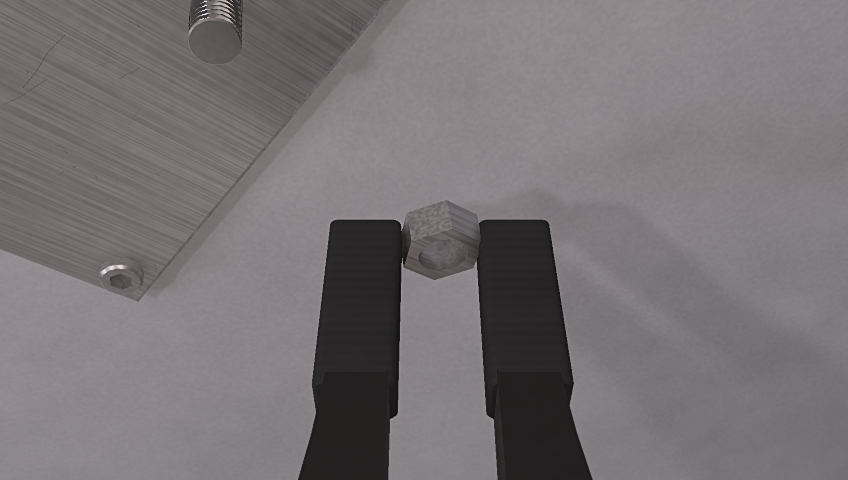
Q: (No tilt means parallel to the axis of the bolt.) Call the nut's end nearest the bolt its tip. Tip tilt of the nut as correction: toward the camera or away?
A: As correction, the tip should be tilted 8° away from the camera.
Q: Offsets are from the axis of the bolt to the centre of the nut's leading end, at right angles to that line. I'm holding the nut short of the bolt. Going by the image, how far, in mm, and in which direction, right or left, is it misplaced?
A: 23.9 mm, right
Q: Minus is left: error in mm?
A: 23.9 mm
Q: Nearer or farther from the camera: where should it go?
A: nearer
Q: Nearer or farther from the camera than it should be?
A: farther
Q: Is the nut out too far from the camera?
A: Yes
